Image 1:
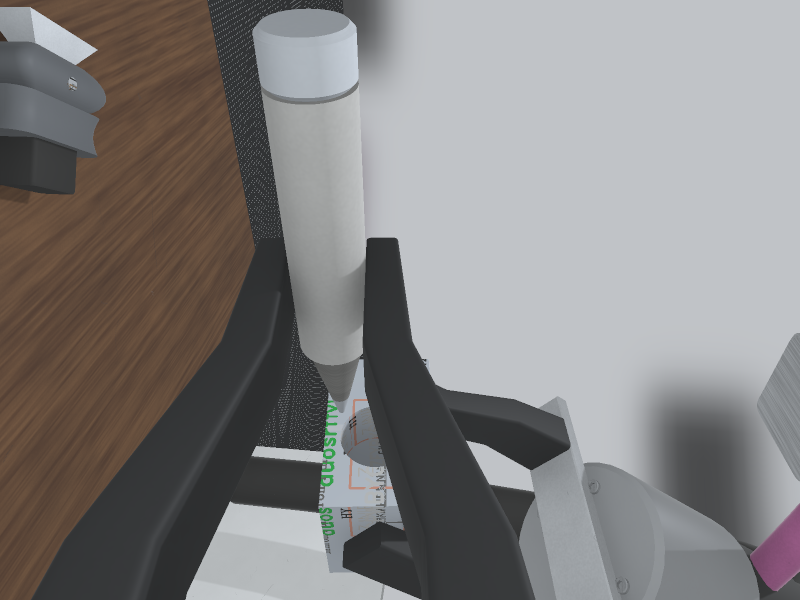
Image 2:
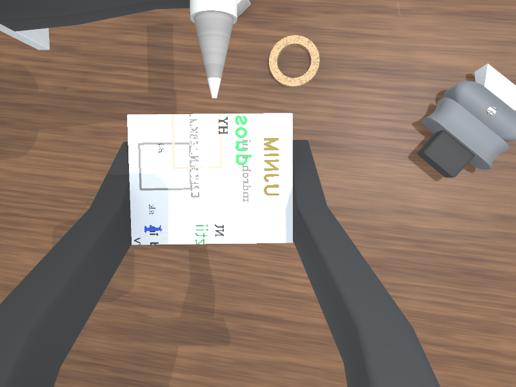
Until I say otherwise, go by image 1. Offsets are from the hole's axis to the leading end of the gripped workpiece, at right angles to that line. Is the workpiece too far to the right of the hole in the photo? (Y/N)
N
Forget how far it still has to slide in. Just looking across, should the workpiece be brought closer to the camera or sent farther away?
closer
